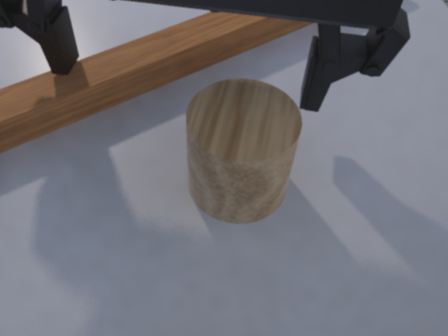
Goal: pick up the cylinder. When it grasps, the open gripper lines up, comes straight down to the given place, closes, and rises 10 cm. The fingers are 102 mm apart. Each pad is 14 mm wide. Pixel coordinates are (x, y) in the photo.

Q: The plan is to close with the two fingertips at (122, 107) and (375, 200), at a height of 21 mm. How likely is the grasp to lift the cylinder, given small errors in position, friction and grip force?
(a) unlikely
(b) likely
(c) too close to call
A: b
